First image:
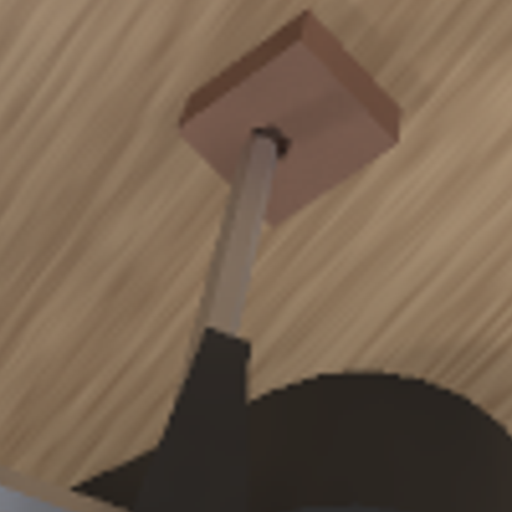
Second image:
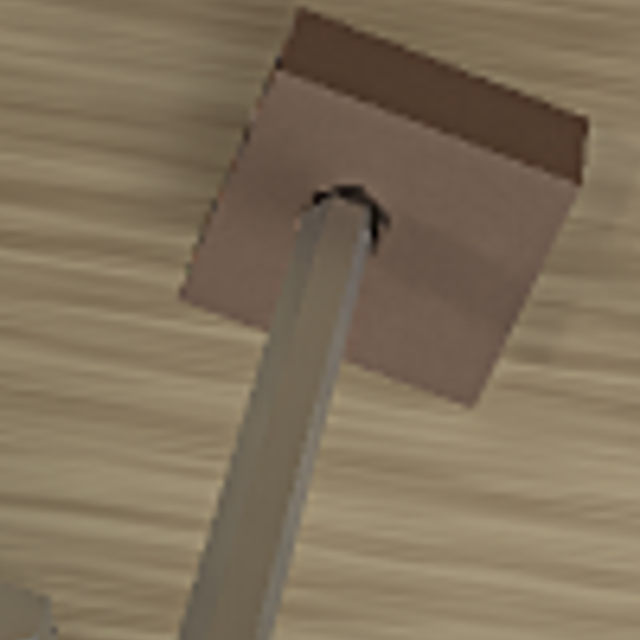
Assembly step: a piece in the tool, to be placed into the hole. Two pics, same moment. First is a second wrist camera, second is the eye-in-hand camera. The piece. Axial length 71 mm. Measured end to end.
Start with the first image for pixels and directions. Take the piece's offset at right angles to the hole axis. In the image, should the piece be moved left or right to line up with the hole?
Right
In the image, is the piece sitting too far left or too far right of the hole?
Left
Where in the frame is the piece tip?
(260,149)
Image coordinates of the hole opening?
(268,145)
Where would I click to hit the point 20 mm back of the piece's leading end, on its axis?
(238,239)
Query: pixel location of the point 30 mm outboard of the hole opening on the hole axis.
(234,286)
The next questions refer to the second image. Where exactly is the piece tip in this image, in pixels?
(338,223)
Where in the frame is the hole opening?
(343,224)
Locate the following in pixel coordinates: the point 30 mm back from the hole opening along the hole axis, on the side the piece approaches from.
(265,513)
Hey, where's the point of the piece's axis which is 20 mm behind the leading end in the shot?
(287,407)
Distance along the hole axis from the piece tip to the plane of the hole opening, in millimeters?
1.4 mm
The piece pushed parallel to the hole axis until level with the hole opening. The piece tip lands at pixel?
(341,212)
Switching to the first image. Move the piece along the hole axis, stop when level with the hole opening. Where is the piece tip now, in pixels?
(262,143)
